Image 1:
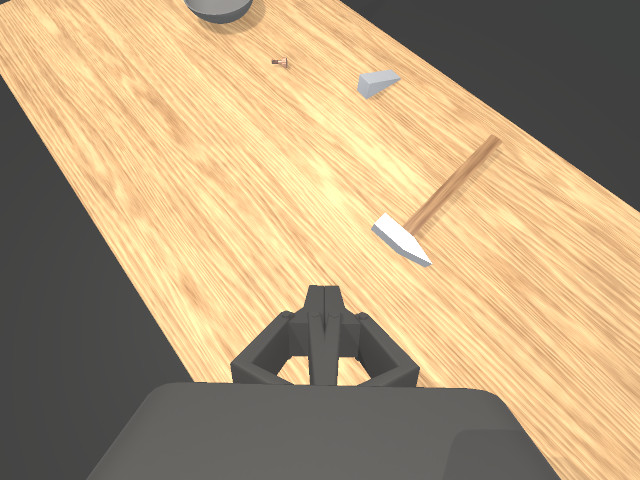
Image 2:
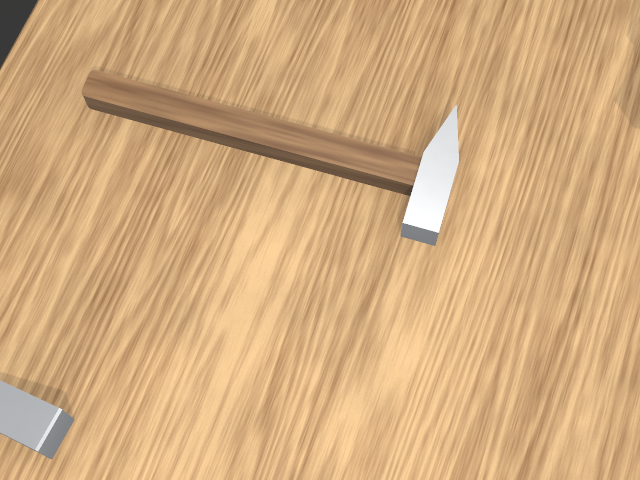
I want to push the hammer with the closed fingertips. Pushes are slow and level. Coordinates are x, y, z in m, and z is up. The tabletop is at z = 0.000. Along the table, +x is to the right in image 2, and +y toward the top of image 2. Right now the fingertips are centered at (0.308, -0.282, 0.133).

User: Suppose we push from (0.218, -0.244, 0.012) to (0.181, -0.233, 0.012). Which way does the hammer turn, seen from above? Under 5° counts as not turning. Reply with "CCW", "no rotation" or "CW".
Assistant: no rotation
